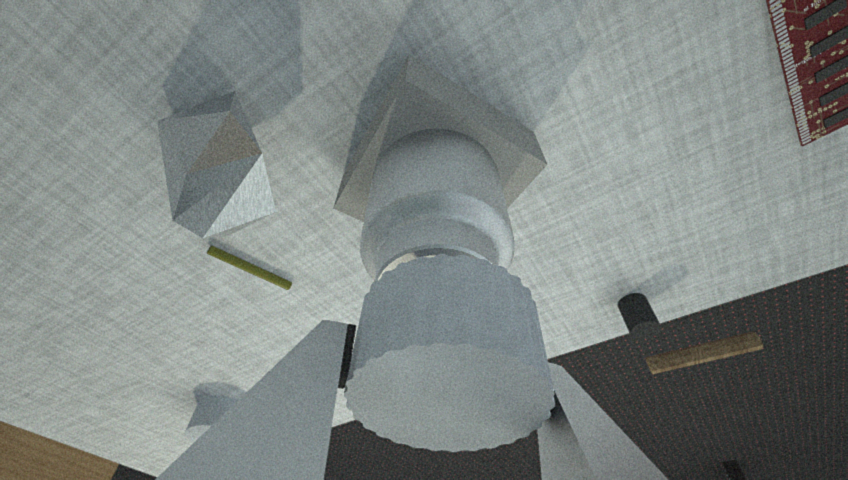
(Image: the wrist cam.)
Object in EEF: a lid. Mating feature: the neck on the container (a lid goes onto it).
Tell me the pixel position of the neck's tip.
[437, 293]
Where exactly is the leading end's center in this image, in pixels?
[448, 318]
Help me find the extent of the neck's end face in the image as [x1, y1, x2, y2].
[376, 248, 499, 330]
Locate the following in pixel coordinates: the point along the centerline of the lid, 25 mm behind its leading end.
[447, 396]
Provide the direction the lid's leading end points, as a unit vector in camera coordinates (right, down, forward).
[0.05, -0.64, 0.77]
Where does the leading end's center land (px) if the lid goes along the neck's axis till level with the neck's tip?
[446, 275]
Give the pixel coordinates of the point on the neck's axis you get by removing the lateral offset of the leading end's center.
[438, 335]
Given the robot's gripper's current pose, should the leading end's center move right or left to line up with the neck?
left
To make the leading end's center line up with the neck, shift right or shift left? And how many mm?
left, 3.1 mm
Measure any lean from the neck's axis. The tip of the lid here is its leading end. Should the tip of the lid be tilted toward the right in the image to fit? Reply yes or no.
no
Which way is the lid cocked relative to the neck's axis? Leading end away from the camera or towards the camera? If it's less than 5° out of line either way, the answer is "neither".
neither
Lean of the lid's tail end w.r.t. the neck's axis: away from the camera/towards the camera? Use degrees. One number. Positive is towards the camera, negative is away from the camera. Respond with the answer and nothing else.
+1
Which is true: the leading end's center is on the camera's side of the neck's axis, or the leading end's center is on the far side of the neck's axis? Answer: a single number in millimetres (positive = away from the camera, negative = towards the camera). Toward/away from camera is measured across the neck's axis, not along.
-8.6
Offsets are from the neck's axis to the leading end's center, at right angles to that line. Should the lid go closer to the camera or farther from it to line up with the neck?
Farther
